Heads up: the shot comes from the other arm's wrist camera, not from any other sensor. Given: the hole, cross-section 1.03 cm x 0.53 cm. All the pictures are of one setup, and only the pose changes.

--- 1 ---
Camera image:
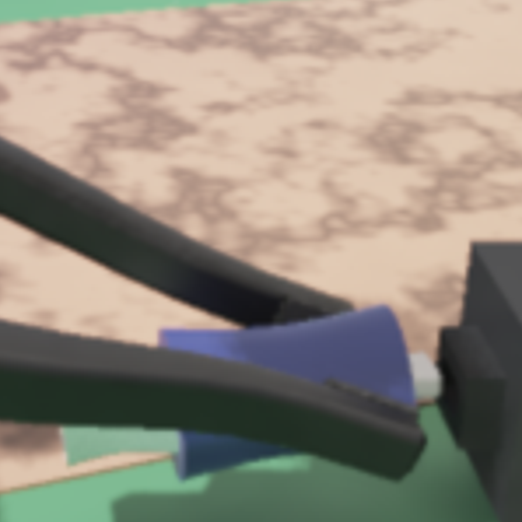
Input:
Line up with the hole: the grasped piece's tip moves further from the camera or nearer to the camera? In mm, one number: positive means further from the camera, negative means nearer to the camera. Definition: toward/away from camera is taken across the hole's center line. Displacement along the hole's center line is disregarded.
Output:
3.4

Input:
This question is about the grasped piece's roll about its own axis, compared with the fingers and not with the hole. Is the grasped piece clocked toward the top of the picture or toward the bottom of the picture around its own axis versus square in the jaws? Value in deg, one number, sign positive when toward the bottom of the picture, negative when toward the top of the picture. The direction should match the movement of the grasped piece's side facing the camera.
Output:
-4

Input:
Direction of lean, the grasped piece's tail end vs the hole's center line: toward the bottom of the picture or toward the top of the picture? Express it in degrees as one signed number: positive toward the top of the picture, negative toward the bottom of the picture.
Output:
-5

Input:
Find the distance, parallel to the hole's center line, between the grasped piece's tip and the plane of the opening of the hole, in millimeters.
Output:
3.5 mm

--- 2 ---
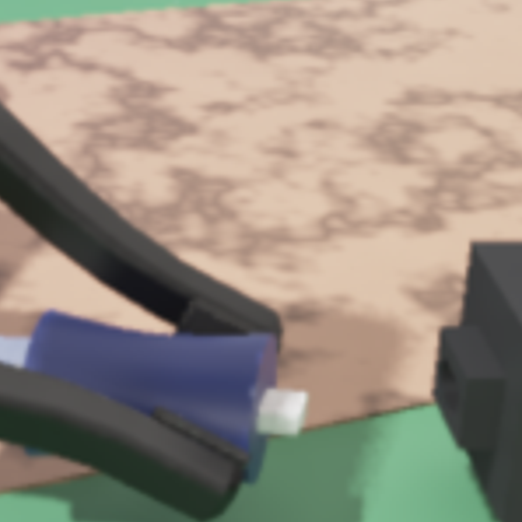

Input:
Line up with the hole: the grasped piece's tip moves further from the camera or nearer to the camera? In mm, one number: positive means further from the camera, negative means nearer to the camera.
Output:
3.9

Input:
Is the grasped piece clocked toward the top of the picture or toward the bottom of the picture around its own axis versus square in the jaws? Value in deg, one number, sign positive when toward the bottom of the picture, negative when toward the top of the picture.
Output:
-17

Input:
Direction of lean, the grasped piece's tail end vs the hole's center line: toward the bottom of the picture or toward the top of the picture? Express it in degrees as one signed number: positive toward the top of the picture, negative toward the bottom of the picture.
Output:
9

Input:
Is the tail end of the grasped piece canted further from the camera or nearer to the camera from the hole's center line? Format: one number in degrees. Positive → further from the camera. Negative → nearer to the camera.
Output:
16

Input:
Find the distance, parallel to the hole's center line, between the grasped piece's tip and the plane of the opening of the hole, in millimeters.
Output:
22.4 mm

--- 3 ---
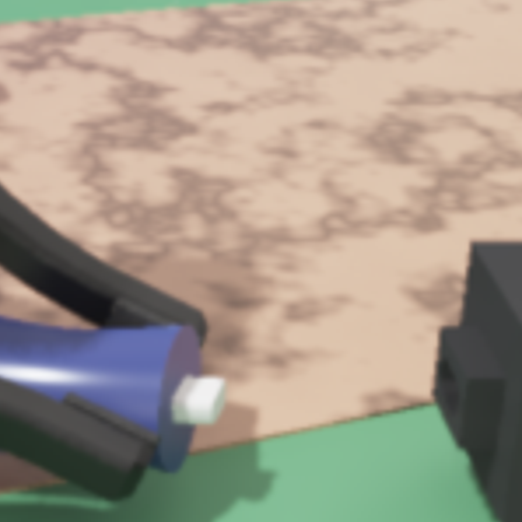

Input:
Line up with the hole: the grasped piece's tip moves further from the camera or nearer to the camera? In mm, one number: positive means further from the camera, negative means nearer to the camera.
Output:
-5.2

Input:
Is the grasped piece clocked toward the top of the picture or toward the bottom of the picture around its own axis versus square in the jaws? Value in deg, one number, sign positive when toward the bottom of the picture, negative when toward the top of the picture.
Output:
-7

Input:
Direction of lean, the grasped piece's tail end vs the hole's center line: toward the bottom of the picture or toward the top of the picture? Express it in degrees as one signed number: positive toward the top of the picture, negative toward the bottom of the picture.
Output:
6

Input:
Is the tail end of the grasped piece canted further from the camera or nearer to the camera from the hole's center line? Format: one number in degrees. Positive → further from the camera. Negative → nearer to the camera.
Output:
21

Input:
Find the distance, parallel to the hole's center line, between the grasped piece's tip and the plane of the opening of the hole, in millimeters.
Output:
33.1 mm

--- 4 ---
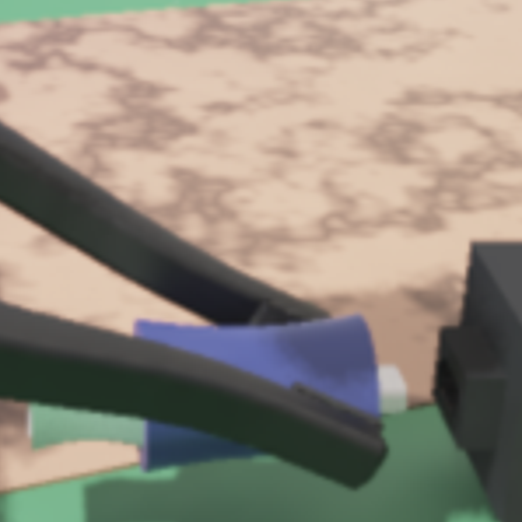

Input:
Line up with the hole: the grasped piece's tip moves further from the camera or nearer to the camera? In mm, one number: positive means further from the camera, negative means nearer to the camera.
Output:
0.0

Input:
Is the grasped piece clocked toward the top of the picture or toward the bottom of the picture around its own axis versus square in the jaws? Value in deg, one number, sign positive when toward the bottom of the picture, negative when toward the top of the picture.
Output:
0

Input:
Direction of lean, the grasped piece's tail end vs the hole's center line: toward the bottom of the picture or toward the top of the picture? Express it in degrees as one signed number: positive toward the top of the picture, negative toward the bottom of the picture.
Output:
0

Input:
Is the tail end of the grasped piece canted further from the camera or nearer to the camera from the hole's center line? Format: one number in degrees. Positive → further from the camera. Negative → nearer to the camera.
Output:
0

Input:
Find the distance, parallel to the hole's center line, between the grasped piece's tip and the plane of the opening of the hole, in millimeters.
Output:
7.3 mm

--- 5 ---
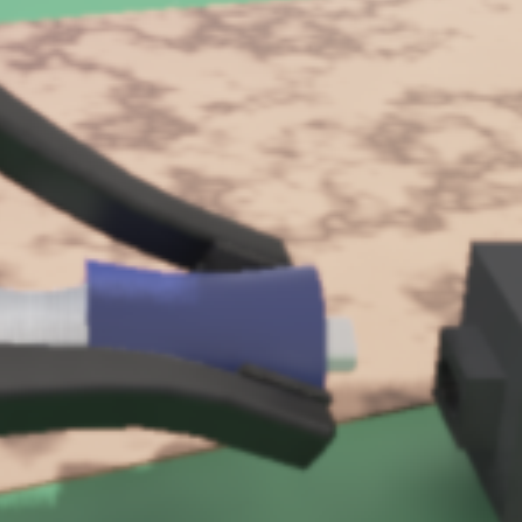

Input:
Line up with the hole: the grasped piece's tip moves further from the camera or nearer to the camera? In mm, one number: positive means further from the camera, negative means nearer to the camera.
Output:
2.8

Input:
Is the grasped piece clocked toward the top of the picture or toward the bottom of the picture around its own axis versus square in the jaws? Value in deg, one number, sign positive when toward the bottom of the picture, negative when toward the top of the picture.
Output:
0

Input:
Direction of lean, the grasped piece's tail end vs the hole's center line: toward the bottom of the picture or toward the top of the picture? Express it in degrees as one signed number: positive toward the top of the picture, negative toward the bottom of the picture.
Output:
2

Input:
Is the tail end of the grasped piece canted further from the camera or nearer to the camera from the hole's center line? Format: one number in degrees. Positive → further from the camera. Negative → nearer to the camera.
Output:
1

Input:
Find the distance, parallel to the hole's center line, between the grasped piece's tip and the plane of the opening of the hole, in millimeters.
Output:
14.7 mm

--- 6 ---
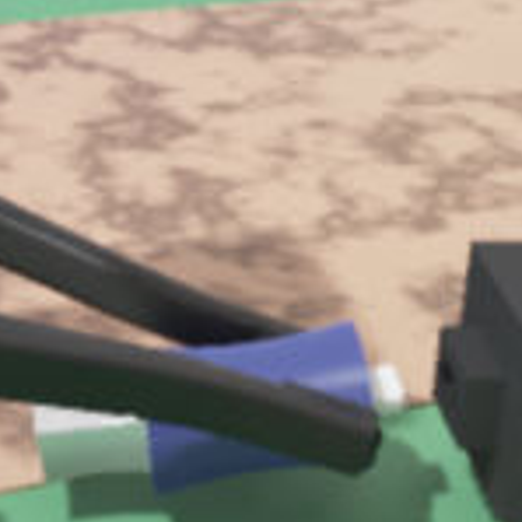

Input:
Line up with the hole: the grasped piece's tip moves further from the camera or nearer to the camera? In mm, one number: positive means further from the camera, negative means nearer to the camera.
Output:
-5.0

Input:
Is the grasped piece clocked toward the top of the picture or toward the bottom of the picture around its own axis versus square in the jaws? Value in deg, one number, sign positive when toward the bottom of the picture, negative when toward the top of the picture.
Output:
12

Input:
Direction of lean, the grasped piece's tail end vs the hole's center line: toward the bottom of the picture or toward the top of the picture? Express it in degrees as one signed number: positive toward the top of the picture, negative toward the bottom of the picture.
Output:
-6

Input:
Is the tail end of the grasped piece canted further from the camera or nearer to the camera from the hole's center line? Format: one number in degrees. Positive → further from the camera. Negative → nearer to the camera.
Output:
4

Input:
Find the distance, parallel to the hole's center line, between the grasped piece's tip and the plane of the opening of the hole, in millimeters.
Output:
6.4 mm

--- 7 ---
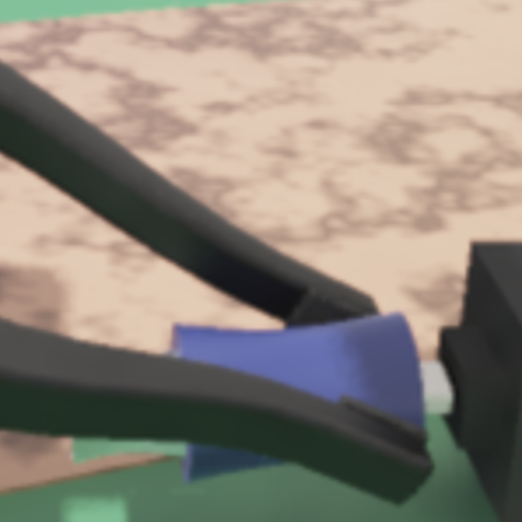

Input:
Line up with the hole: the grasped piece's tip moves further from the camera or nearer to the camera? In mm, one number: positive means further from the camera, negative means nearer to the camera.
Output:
5.0

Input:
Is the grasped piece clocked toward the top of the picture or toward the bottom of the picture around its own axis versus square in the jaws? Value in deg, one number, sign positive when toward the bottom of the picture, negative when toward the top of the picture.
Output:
0

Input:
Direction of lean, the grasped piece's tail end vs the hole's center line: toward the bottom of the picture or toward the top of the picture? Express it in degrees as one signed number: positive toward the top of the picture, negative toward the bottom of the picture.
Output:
-2

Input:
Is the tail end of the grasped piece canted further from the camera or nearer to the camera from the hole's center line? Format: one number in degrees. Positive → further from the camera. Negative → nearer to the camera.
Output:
1

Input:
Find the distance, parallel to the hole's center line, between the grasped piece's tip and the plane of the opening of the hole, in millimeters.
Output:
2.1 mm

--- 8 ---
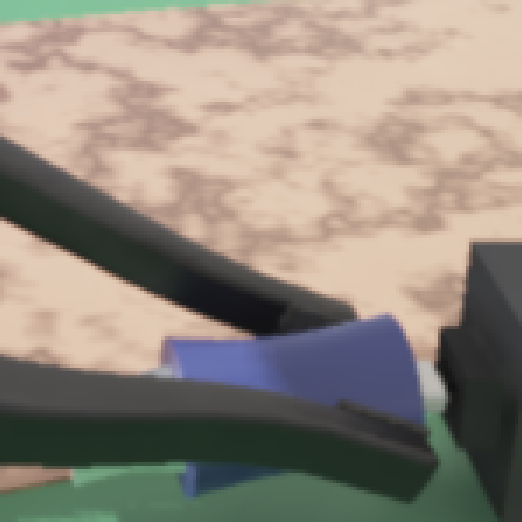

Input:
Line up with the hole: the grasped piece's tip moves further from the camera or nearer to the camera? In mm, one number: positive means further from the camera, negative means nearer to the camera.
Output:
4.0

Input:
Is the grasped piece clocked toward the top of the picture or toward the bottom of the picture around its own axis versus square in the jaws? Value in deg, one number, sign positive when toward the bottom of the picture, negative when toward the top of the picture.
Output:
5

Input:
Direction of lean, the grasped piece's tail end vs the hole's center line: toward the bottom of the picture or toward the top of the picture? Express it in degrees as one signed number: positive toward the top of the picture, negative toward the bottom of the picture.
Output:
-5

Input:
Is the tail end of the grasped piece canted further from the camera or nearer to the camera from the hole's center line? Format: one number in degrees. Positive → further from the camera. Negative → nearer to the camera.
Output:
-3

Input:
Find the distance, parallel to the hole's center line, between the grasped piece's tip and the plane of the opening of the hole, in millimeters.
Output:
2.9 mm
